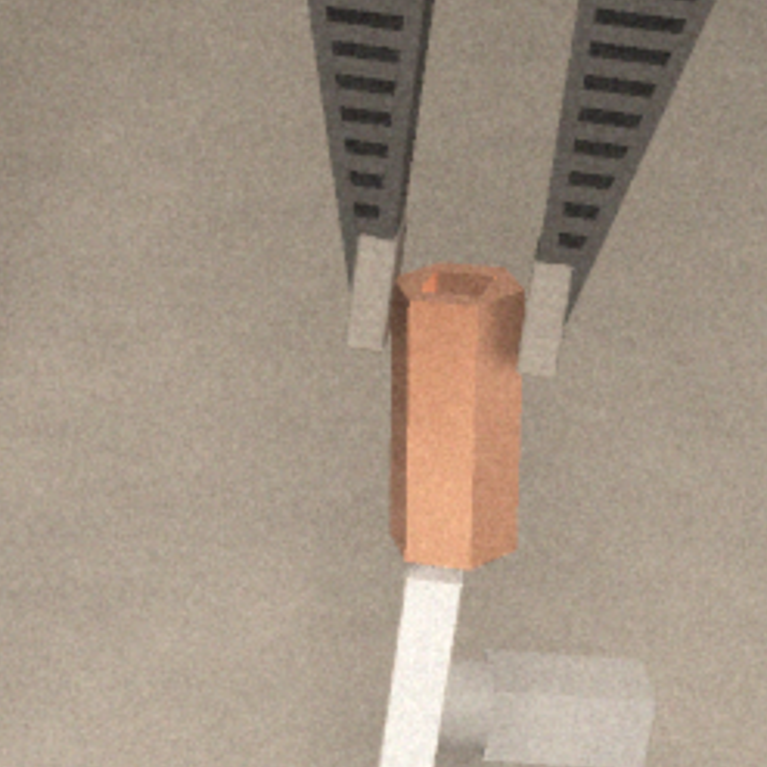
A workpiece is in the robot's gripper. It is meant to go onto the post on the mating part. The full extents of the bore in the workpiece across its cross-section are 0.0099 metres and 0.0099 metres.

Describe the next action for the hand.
Swing the workpiece's rear end 7° to the right, pivoting on its leading end. Twist it 14° anticlockwise, as seen from its rear end. Shift the workpiece 2 mm to the left and 14 mm away from the viewer. Then push it straight on.
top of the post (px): (436, 559)
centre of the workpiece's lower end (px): (452, 543)
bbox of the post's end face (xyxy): [413, 546, 459, 572]
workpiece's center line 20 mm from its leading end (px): (454, 432)
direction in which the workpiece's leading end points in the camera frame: [0.04, 0.90, 0.43]
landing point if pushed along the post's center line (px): (444, 597)
